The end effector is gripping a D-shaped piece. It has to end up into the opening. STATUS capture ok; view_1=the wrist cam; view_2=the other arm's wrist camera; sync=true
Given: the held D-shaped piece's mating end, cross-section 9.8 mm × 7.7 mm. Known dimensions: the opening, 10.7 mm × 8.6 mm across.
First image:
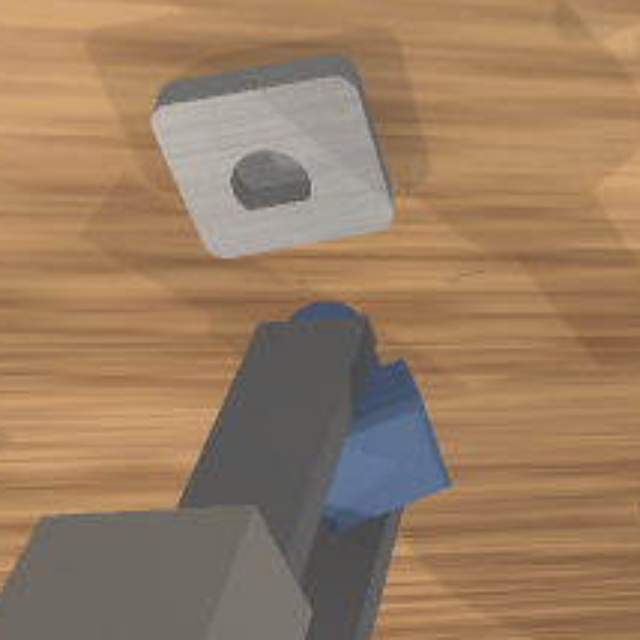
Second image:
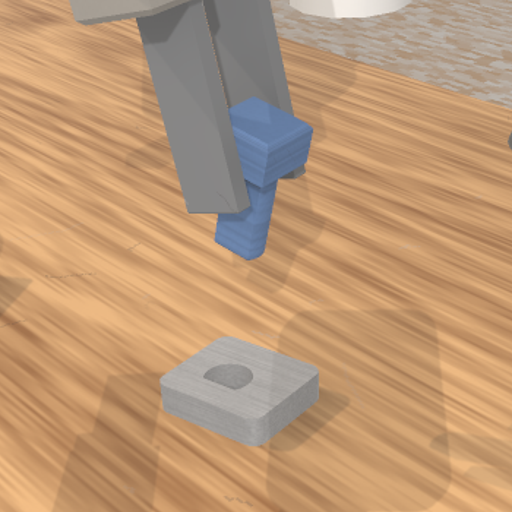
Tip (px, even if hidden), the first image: [322, 334]
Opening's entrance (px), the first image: [271, 185]
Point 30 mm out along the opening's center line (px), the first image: [257, 314]
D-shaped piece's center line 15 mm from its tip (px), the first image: [351, 407]
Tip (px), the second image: [239, 247]
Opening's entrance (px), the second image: [228, 376]
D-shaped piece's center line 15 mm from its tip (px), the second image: [250, 177]
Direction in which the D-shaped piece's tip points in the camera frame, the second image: [-0.16, 0.68, 0.71]
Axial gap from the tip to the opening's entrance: 33 mm
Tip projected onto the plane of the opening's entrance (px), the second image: [247, 392]
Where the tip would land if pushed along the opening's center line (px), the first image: [328, 191]
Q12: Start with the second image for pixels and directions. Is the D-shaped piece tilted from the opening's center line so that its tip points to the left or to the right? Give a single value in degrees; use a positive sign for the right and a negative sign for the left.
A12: -11
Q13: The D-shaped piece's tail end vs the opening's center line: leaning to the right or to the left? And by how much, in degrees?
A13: 11° right
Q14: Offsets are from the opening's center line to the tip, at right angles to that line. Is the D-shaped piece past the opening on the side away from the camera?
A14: No
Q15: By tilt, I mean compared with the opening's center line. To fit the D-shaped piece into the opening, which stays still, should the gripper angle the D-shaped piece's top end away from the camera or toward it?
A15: Angle the top end 9 degrees away from the camera.
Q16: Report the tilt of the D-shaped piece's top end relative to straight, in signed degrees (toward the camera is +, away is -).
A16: +9°
